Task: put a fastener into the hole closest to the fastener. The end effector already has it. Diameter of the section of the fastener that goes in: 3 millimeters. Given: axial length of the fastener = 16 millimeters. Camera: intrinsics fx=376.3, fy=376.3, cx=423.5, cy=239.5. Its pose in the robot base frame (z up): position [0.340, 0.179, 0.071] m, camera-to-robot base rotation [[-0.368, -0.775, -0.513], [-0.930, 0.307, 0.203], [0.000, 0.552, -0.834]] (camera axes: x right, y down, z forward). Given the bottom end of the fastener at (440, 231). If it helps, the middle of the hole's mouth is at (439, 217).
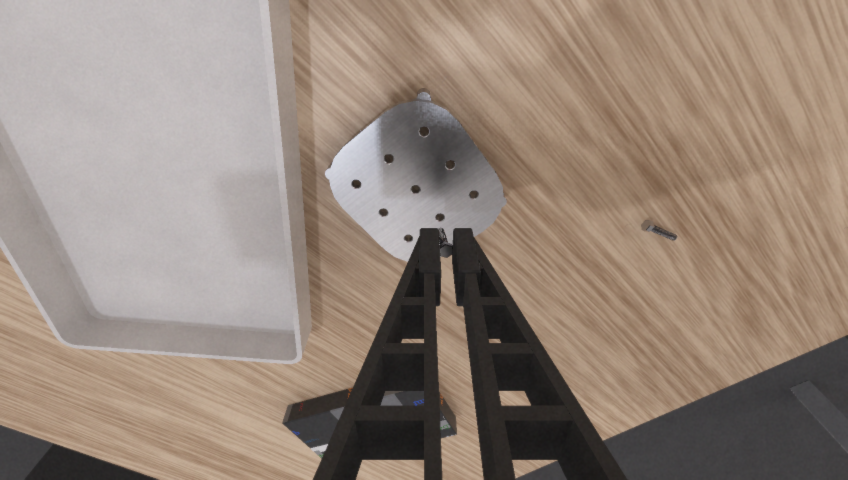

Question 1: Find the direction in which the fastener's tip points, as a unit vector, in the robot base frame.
[-0.10, 0.12, -0.99]

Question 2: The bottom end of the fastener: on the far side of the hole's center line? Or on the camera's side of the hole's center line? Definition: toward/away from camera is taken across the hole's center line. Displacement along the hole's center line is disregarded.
Camera's side

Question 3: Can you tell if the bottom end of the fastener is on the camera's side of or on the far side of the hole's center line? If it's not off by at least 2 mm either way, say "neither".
Camera's side

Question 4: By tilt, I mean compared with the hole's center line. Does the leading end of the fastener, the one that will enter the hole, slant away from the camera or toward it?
away

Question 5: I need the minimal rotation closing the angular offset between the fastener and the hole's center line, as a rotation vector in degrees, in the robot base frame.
[-7, -6, 0]

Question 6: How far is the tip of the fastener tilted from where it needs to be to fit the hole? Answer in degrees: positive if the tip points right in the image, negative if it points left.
-5°

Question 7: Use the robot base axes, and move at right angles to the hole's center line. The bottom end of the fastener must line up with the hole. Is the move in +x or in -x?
-x
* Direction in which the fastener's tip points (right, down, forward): [-0.08, -0.43, 0.90]
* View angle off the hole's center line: 30 deg
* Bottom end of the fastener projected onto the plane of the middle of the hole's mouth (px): (439, 211)
